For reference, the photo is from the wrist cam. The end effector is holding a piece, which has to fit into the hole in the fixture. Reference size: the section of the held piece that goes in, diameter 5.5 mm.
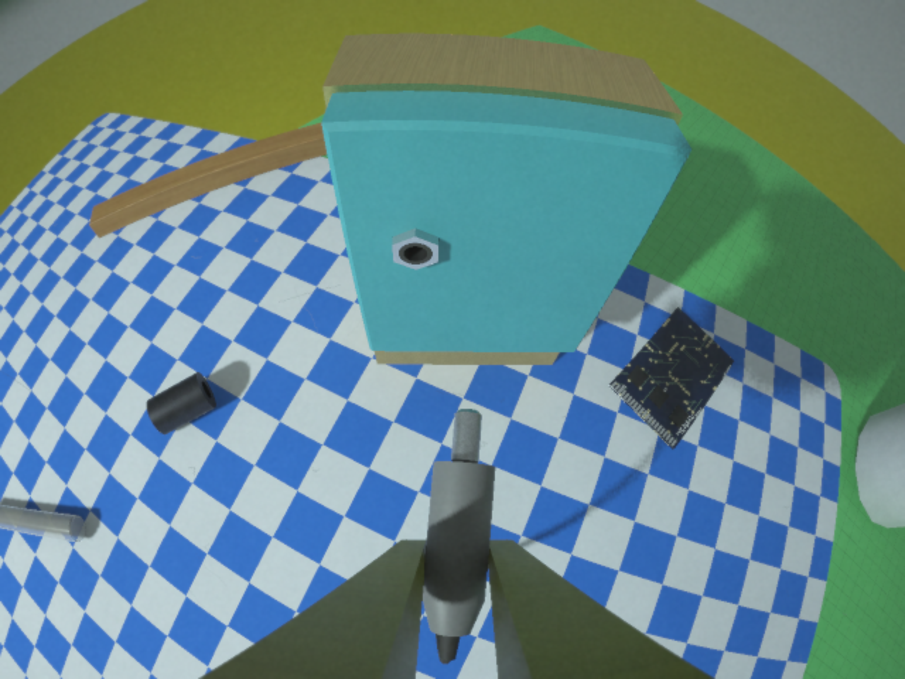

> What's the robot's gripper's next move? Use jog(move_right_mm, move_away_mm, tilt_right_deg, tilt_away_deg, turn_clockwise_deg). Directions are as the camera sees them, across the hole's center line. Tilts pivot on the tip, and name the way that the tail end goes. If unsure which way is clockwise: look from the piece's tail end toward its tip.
jog(-11.6, -0.8, 6, -7, 0)
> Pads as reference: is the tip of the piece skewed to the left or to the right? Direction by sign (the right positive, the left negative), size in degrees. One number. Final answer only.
5
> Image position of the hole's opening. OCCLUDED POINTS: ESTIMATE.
(415,253)
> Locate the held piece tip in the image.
(468,410)
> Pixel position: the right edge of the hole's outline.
(427,253)
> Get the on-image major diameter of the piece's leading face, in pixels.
19
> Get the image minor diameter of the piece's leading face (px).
4
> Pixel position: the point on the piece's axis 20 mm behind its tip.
(460,510)
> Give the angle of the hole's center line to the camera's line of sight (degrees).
51
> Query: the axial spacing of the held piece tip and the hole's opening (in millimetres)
39.5
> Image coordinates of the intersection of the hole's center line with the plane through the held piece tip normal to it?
(410,409)
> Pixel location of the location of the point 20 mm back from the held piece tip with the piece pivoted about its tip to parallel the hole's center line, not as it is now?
(472,510)
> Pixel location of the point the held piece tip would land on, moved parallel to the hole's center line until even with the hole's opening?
(463,255)
